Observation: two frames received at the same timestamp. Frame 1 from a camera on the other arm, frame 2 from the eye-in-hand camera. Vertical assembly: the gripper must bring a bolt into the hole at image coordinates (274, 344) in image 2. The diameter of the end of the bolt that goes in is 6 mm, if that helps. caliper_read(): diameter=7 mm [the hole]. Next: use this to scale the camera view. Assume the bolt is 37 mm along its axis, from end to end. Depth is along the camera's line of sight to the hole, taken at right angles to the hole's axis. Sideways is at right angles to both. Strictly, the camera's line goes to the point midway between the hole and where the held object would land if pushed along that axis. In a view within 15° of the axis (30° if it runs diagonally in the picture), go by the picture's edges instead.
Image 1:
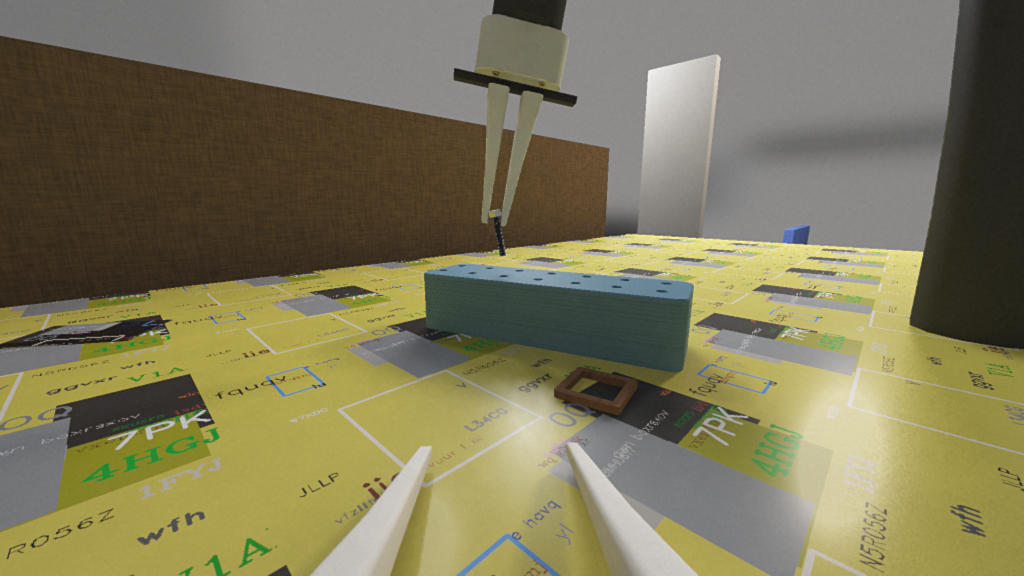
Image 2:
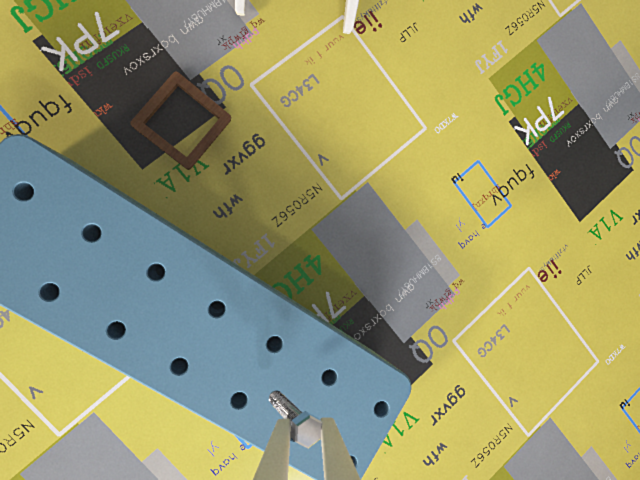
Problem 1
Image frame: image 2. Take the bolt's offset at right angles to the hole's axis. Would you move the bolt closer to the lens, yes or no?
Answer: Yes
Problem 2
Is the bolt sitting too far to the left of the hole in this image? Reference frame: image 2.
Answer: Yes
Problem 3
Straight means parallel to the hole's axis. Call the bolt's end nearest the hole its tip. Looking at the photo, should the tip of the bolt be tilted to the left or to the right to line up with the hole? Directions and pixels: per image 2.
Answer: To the right.
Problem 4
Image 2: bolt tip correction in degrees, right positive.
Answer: 10
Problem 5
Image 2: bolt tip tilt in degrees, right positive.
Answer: -10
